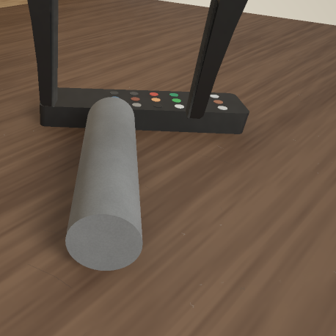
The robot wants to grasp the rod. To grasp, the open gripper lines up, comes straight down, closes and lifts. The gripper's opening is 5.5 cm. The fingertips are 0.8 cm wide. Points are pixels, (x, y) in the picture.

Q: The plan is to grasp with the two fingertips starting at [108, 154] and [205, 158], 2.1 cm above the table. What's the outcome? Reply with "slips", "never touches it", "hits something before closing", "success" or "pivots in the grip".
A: hits something before closing
